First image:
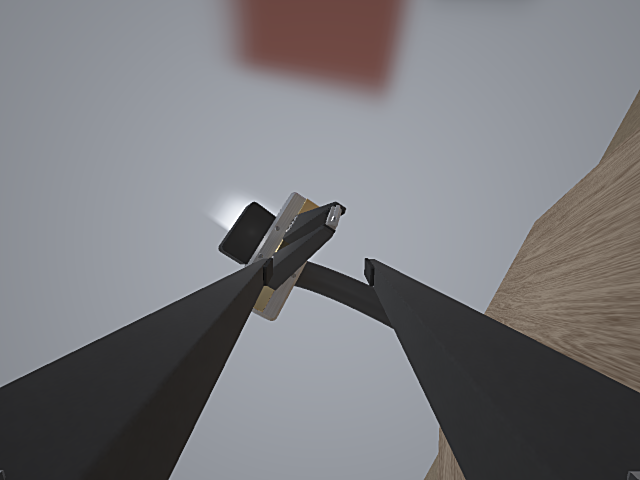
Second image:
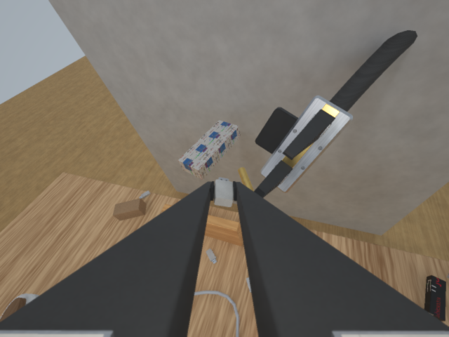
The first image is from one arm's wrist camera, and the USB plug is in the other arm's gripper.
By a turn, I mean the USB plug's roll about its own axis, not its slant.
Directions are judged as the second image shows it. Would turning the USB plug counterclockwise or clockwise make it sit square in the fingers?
counterclockwise

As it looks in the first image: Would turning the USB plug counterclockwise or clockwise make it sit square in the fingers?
clockwise
